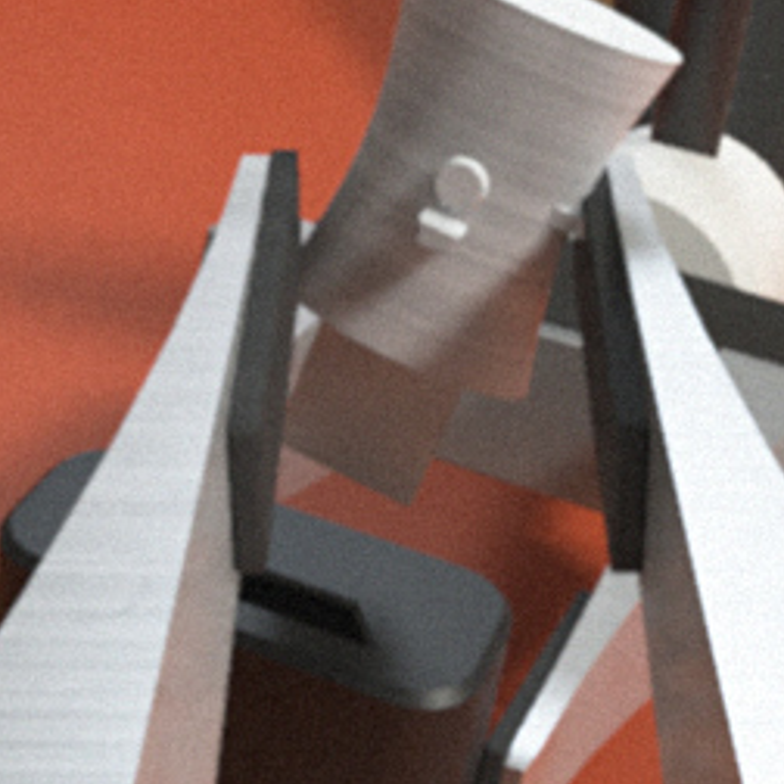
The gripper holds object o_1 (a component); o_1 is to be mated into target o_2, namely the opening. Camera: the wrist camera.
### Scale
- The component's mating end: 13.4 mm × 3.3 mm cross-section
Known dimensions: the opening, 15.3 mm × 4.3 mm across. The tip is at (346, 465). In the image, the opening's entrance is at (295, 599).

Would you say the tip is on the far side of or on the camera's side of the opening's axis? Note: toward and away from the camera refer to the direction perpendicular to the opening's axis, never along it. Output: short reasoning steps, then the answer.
Tip at (346, 465), opening at (295, 599)
Gap along the axis ≈ 9.1 mm
Pushed straight in, it lands at (331, 550)
Its miss has a component of 54.9 px away from the camera
Scale that way ≈ 6.99 px/mm
Offset = 54.9 / 6.99 = 7.9 mm
=> Far side

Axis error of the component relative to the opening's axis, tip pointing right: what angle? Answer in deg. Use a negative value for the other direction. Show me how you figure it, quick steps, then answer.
Tip at (346, 465)
30 mm back along its center line: (469, 177)
If it were straight, that would be at (398, 160)
The difference has a component of 72.5 px right
At about 12.28 px/mm, that's 72.5 / 12.28 = 5.9 mm
Its rear end leans asin(5.9 / 30) = 11° that way, so its tip points left
=> -11

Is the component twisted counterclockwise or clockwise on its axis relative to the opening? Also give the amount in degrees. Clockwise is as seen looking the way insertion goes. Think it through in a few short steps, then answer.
Across its tip, its midline runs from (284, 434) to (408, 496)
Matched to the opening, that would run from (285, 433) to (407, 498)
So it's rolled about 2° counterclockwise
=> 2° counterclockwise

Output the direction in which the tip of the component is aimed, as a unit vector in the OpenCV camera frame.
[-0.34, 0.84, 0.41]
